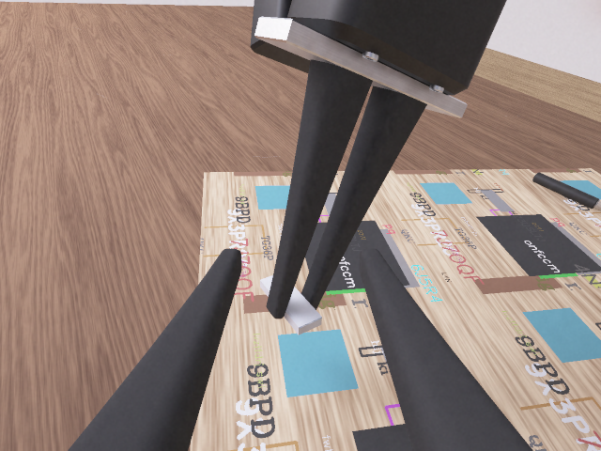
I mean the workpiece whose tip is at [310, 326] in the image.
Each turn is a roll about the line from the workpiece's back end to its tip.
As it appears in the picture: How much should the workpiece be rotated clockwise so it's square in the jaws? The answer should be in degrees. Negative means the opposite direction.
20
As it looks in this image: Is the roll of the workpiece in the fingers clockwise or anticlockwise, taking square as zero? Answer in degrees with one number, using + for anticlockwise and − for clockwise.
20
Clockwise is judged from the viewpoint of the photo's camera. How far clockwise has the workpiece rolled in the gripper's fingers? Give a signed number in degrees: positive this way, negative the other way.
-20
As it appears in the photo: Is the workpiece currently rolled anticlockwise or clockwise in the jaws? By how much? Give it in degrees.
20 degrees anticlockwise
